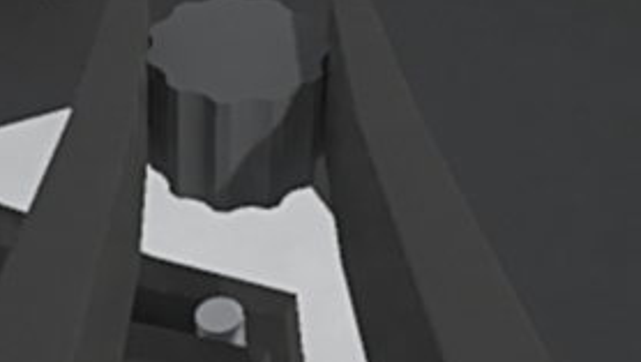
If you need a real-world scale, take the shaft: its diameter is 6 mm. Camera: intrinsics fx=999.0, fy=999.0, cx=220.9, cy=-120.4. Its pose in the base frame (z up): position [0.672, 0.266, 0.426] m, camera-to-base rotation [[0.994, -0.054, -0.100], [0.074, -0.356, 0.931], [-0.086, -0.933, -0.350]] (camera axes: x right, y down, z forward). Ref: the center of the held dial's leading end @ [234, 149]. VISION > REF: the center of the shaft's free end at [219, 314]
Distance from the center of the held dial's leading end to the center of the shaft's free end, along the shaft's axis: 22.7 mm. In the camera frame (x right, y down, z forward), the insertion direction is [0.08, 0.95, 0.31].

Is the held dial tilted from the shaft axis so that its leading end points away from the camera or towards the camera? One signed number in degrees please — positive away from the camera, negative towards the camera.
8
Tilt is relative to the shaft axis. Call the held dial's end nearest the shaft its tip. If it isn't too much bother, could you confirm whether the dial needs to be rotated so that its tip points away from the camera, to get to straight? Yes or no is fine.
No
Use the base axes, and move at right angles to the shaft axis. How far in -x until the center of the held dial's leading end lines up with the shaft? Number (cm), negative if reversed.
0.34
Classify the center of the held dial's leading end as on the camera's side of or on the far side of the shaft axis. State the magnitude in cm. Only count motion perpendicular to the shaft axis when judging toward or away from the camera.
far side, 0.23 cm
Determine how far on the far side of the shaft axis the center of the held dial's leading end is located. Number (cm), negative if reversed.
0.23
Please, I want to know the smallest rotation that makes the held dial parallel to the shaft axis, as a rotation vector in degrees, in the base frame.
[-8, -6, 0]
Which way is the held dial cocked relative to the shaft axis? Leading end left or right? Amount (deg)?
left, 5 degrees
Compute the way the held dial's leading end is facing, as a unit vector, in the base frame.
[-0.11, 0.09, -0.99]
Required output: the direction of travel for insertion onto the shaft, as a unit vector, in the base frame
[-0.01, -0.04, -1.00]
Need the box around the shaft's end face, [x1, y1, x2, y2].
[196, 298, 242, 331]
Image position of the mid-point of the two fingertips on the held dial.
[237, 62]
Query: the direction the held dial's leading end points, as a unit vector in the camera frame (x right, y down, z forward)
[-0.02, 0.90, 0.44]
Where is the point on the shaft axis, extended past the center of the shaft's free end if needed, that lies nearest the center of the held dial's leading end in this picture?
[204, 162]
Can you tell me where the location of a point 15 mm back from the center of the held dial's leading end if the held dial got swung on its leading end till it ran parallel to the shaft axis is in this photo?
[225, 40]
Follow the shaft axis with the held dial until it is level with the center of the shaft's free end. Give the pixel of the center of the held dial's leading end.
[247, 299]
